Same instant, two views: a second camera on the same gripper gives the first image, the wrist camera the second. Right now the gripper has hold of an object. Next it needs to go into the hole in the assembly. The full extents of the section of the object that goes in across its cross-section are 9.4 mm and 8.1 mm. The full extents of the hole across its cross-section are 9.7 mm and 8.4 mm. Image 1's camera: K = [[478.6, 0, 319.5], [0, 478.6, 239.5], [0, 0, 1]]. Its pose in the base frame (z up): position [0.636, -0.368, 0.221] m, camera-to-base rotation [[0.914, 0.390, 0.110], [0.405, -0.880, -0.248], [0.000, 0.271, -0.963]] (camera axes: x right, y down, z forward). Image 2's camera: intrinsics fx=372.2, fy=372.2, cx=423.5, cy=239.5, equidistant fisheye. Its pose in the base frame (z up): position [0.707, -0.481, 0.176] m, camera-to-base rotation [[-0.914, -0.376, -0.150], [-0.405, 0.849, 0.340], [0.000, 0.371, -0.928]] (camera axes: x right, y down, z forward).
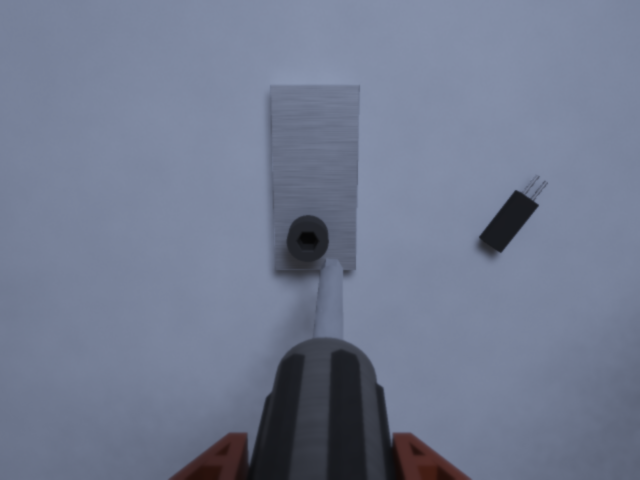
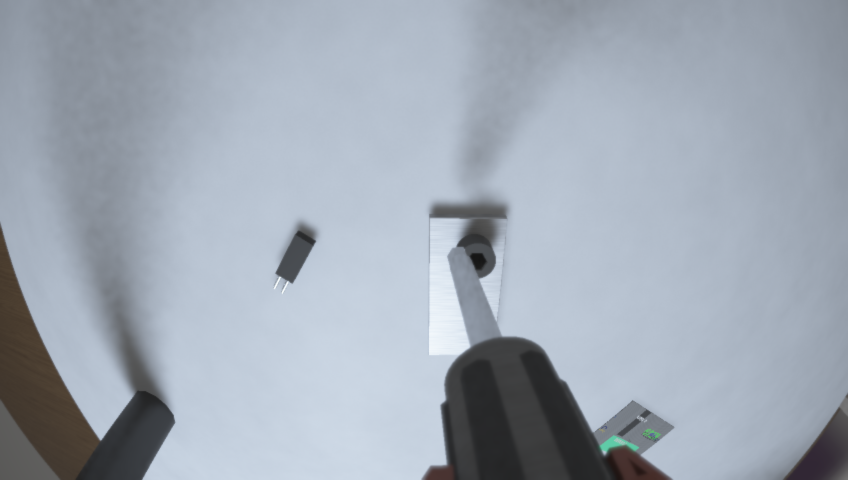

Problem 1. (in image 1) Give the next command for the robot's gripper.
Swing the object's tail end 2° right and 2° toward the camera, pivoting on its tip. Move the object 10.3 mm left and 8.0 mm toward the camera. Then guide it straight in.
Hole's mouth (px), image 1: [307, 241]
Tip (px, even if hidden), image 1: [331, 267]
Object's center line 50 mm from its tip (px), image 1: [328, 324]
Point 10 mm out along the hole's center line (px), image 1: [307, 248]
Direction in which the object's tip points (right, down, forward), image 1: [0.04, -0.31, 0.95]
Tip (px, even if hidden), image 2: [457, 255]
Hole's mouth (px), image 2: [476, 261]
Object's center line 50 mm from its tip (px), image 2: [477, 314]
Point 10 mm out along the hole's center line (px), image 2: [479, 271]
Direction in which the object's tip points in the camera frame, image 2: [-0.04, -0.33, 0.94]
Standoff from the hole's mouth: 10.8 mm
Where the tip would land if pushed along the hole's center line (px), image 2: [455, 245]
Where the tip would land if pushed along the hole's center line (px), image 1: [331, 259]

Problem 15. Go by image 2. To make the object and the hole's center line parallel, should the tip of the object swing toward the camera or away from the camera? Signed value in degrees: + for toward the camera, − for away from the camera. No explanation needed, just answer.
2

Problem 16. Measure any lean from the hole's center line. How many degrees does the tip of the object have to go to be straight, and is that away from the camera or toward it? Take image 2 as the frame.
2°, toward the camera
